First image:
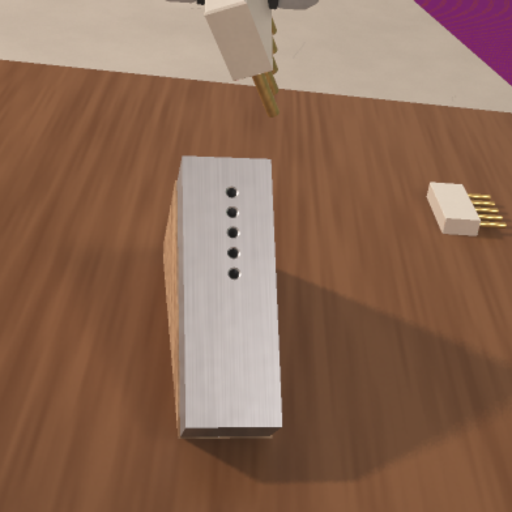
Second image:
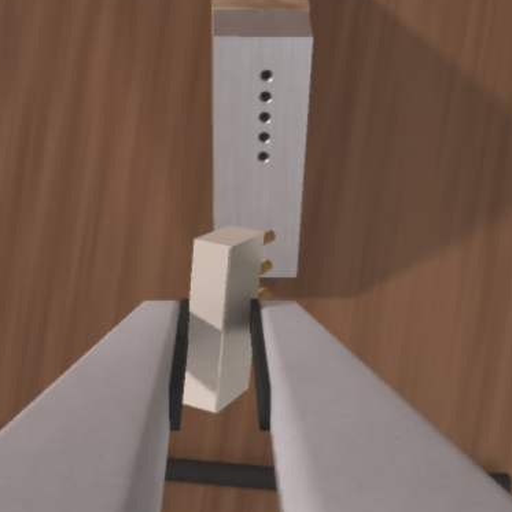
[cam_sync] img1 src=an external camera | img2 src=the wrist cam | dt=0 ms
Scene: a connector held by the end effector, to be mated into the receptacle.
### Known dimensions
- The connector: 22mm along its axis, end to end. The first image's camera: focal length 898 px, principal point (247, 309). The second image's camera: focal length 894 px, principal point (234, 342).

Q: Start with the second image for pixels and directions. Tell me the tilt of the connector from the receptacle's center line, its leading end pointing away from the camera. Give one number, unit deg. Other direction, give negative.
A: 25
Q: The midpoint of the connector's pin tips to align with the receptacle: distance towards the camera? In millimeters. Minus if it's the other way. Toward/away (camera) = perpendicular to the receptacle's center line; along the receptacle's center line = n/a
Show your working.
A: The second image: leading end at (263, 293), receptacle at (264, 117)
The first image: leading end at (272, 70), receptacle at (233, 232)
Let g be the gap along the axis, d the offset away from the second image's camera, and s the offset to the right in the second image
s ≈ -2.7 mm
In the second image it looks 29.0 mm out along the axis: 0.46 g + 0.89 d + 0.01 s = 29.0
In the first image it looks 26.7 mm out along the axis: 0.37 g - 0.83 d + 0.42 s = 26.7
Solving: g = 68.7 mm, d = -2.9 mm
Answer: -2.9
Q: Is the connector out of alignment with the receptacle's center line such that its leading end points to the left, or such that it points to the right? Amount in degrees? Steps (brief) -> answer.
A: Leading end at (263, 293)
20 mm back along its center line: (211, 325)
If it were straight, that would be at (268, 374)
The difference has a component of 52.9 px to the left
At about 6.54 px/mm, that's 52.9 / 6.54 = 8.1 mm
Its tail end leans asin(8.1 / 20) = 24° that way, so its leading end points to the right
Answer: right, 24°
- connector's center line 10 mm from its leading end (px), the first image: (253, 21)
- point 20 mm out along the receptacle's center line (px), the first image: (245, 199)
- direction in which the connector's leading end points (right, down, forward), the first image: [0.32, 0.56, 0.76]
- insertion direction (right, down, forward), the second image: [-0.01, -0.66, 0.75]
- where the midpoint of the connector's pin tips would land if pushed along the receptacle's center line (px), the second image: (252, 108)
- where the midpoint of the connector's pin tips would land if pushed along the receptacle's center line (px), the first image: (220, 222)
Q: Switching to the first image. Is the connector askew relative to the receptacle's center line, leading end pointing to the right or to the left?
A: right
